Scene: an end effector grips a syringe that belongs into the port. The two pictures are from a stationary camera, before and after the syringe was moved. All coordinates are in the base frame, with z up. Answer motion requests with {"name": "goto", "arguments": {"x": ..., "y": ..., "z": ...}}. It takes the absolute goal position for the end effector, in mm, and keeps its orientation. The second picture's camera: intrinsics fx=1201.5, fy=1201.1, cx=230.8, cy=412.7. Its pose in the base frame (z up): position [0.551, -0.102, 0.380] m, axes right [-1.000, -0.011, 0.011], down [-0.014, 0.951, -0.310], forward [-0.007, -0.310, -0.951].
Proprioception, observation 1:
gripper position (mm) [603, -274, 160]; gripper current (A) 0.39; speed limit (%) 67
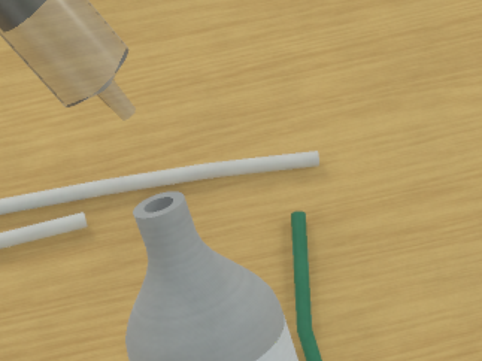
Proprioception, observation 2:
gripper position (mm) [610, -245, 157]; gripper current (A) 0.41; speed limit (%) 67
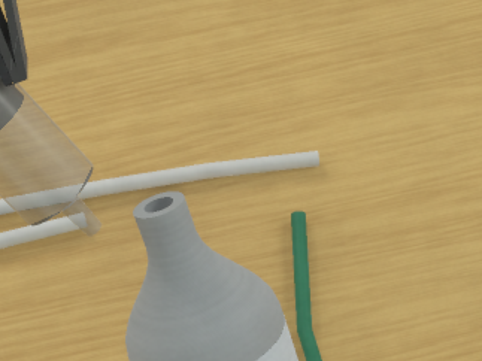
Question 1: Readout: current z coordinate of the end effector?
157 mm
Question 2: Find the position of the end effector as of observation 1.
[603, -274, 160]
